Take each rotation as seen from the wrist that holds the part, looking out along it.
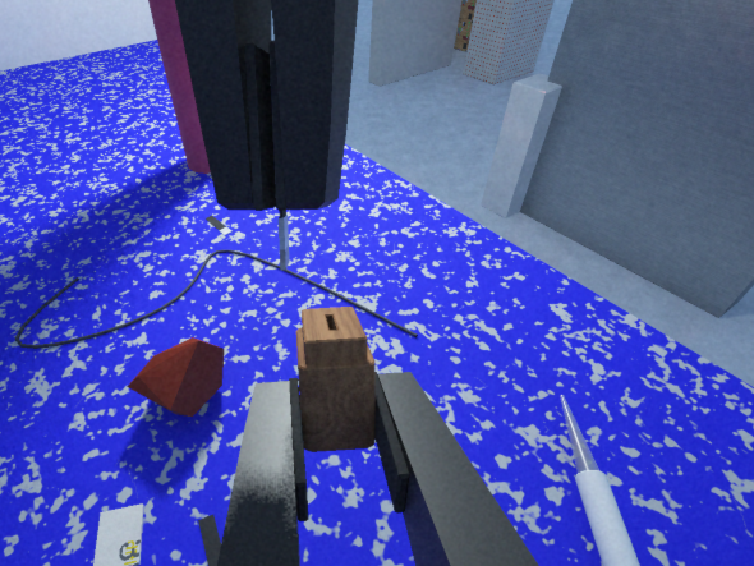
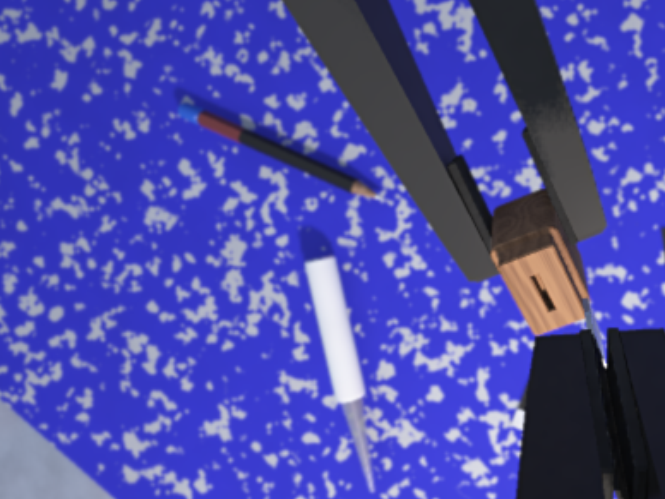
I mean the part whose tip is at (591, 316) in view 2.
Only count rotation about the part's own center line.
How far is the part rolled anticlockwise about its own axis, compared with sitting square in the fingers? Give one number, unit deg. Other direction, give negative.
15
